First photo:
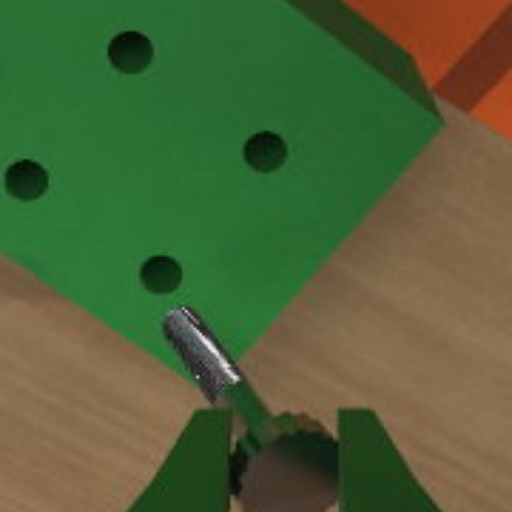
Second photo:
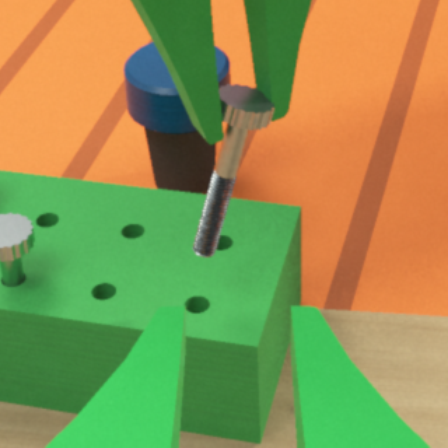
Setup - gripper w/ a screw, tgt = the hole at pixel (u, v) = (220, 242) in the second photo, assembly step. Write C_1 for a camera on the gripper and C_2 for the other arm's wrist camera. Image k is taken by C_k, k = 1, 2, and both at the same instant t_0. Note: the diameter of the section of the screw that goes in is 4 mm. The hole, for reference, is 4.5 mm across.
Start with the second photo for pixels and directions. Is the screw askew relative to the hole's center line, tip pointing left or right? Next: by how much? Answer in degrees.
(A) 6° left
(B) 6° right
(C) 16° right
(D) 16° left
D
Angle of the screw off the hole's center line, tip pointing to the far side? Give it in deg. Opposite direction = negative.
-6
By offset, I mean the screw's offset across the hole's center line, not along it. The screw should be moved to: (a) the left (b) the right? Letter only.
b
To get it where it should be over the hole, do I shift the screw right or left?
right
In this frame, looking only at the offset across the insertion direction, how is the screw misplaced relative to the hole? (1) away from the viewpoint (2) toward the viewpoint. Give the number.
2
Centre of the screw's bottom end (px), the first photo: [180, 323]
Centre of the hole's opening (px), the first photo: [265, 152]
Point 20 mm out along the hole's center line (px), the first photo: [279, 230]
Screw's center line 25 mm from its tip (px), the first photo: [272, 452]
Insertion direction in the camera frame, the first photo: [-0.07, -0.32, 0.95]
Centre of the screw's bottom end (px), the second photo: [203, 251]
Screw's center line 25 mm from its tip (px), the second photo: [239, 124]
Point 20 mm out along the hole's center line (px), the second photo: [216, 154]
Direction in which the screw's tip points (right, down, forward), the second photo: [-0.24, 0.88, 0.41]
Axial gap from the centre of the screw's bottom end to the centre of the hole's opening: 11.3 mm
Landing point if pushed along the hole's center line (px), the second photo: [206, 301]
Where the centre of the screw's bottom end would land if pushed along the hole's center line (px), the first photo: [178, 274]
